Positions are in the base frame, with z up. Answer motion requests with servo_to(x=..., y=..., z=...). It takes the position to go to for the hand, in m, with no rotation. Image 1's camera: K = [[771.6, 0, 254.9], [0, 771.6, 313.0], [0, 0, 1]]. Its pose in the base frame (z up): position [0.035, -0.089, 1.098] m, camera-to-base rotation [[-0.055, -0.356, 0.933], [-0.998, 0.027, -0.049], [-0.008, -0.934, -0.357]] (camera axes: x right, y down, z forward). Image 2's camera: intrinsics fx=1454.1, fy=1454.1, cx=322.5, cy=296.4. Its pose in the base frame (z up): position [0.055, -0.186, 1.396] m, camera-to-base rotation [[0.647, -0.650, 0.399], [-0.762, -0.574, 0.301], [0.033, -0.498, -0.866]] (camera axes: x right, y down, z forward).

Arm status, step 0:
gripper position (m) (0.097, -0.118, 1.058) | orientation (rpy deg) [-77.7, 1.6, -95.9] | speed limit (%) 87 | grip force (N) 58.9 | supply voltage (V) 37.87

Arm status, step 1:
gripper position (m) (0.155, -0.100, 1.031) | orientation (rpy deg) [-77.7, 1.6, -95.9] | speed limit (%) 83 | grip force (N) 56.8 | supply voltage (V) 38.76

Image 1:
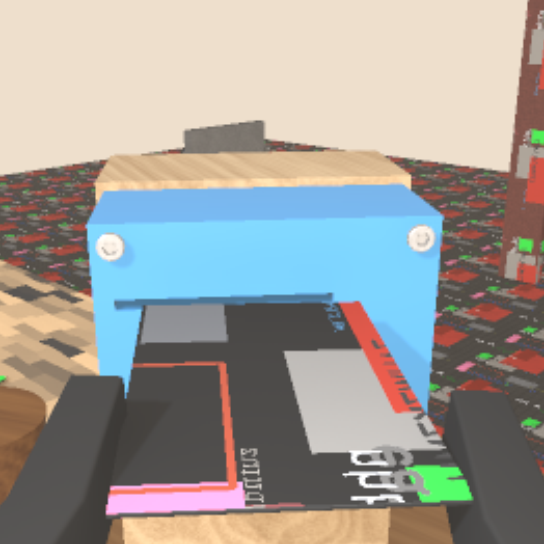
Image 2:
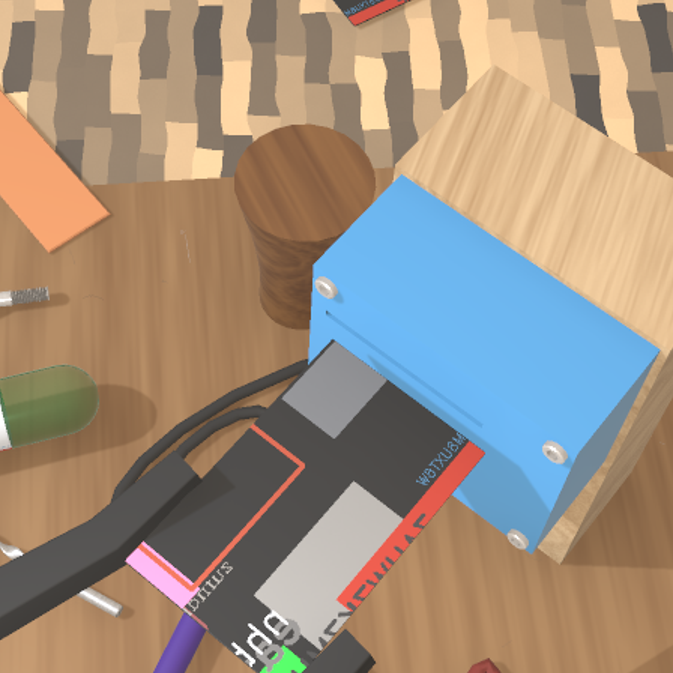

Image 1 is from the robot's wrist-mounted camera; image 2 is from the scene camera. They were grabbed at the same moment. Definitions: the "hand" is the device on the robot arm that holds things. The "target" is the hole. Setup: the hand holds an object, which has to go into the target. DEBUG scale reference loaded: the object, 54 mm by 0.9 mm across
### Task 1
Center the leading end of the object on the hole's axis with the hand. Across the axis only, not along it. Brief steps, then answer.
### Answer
Now at (0.155, -0.100, 1.031)
Move by (0.000, 0.007, -0.001)
x: 0.155 + 0.000 = 0.155
y: -0.100 + 0.007 = -0.093
z: 1.031 - 0.001 = 1.030
Answer: servo_to(x=0.155, y=-0.093, z=1.030)
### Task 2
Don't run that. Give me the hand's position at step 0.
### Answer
(0.097, -0.118, 1.058)
